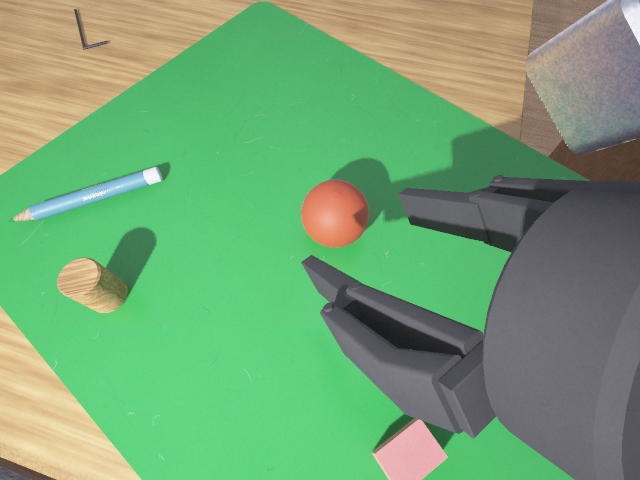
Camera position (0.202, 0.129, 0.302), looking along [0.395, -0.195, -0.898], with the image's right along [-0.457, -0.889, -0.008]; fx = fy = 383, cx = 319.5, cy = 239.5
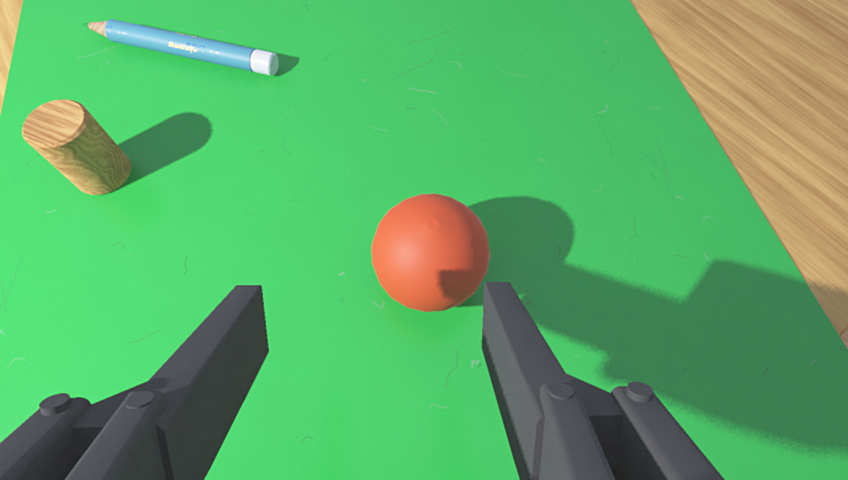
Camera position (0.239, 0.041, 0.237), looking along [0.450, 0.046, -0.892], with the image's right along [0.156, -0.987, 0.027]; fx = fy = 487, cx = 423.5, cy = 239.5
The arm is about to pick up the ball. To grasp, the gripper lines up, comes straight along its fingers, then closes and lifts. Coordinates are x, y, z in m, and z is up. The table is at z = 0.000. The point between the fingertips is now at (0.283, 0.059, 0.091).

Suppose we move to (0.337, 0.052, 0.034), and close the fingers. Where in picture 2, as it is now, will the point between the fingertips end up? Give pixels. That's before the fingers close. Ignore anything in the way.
(421, 248)

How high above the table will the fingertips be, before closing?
0.034 m

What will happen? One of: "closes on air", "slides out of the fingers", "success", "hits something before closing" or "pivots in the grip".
success

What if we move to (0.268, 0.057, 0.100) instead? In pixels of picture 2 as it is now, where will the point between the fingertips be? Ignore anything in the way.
(369, 358)

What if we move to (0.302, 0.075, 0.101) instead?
(335, 240)

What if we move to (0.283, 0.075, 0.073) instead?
(334, 327)

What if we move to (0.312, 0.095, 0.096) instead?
(285, 212)
